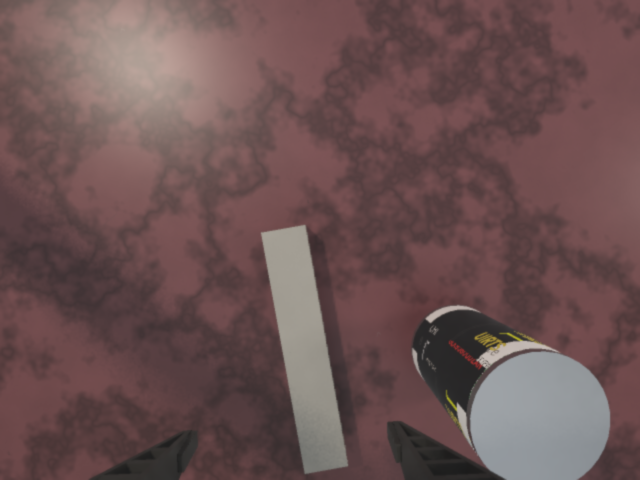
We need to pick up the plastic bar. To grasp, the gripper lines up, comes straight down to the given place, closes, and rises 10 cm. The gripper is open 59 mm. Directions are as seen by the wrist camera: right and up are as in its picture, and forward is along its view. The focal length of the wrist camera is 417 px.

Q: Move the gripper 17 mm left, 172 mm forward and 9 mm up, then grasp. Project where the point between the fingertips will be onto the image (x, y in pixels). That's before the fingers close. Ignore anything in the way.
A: [285, 311]

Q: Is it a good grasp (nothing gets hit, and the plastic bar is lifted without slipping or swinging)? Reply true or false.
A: true

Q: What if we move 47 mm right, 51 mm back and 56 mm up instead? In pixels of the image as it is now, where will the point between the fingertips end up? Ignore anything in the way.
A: [519, 266]

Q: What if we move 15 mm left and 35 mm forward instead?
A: [261, 392]
